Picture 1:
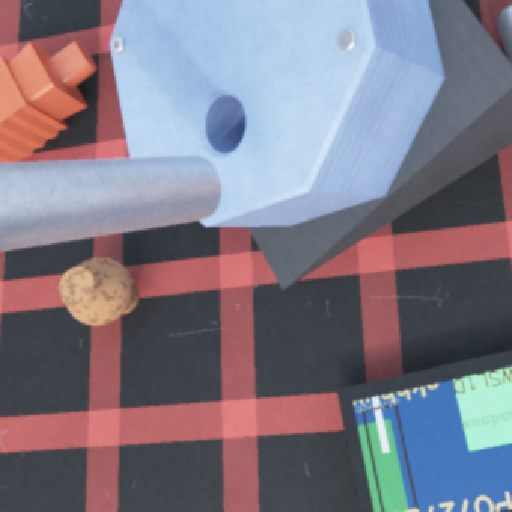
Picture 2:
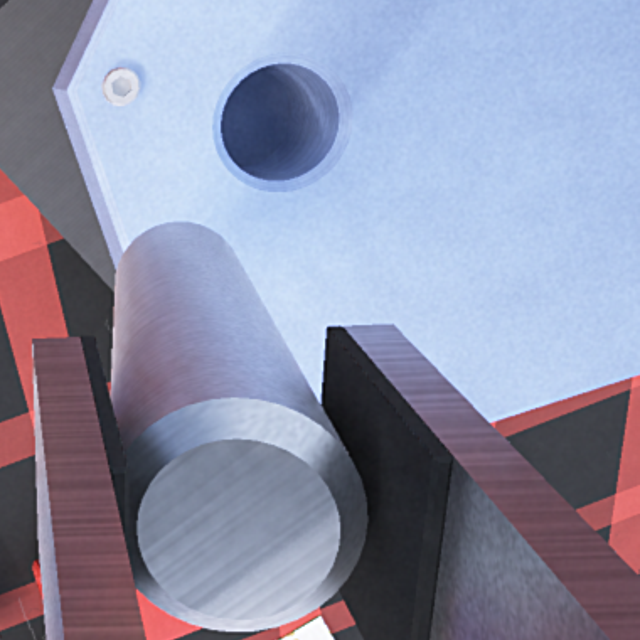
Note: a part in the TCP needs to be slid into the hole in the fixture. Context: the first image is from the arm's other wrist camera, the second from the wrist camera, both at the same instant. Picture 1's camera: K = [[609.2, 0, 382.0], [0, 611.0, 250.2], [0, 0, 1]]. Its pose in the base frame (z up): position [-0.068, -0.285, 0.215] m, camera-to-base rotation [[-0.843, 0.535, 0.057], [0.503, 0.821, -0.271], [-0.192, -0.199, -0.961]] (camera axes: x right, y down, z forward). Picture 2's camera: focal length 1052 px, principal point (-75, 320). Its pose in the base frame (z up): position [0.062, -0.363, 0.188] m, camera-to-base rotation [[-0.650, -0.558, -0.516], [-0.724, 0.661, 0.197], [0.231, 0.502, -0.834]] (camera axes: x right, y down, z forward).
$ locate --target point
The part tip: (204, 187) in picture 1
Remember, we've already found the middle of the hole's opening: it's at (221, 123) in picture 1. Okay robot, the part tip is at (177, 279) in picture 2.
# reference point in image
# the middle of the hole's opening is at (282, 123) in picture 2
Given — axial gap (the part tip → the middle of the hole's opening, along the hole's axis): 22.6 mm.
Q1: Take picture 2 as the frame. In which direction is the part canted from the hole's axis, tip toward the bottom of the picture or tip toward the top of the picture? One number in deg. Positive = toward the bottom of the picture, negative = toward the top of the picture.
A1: -1

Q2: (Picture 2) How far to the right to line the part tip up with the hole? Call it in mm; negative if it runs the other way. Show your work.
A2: Tip at (177, 279), hole at (282, 123)
Gap along the axis ≈ 22.6 mm
Pushed straight in, it lands at (152, 252)
Its miss has a component of 122.0 px to the left
Scale that way ≈ 6.69 px/mm
Offset = 122.0 / 6.69 = 18.2 mm
Final answer: +18.2

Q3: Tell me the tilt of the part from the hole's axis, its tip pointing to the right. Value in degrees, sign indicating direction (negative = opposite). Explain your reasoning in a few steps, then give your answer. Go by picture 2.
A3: Tip at (177, 279)
50 mm back along its center line: (204, 395)
If it were straight, that would be at (275, 386)
The difference has a component of 69.0 px to the left
At about 11.6 px/mm, that's 69.0 / 11.6 = 5.9 mm
Its rear end leans asin(5.9 / 50) = 7° that way, so its tip points to the right
Final answer: +7

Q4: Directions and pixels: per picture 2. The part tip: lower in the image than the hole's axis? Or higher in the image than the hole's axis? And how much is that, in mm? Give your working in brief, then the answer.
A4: Tip at (177, 279), hole at (282, 123)
Gap along the axis ≈ 22.6 mm
Pushed straight in, it lands at (152, 252)
Its miss has a component of 130.2 px toward the bottom of the picture
Scale that way ≈ 6.62 px/mm
Offset = 130.2 / 6.62 = 19.7 mm
Final answer: lower, 19.7 mm
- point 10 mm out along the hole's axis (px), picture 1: (195, 118)
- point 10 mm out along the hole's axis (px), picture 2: (301, 126)
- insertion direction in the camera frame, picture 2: [0.06, -0.22, 0.97]
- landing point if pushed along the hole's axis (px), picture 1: (264, 190)

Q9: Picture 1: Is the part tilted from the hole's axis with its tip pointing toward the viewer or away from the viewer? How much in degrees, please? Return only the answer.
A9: away, 1°

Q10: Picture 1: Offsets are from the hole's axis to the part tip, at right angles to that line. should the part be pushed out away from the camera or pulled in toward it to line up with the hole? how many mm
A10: pushed out away from the camera, 20.0 mm

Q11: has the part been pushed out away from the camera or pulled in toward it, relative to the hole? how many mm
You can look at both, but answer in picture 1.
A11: pulled in toward the camera, 20.0 mm
